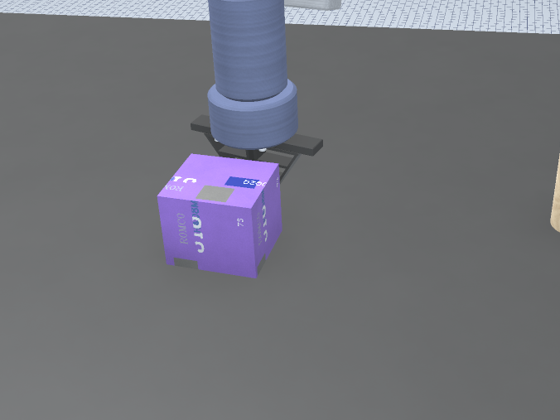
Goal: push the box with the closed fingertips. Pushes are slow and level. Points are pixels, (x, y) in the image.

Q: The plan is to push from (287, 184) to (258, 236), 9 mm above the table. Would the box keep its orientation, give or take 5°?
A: No.
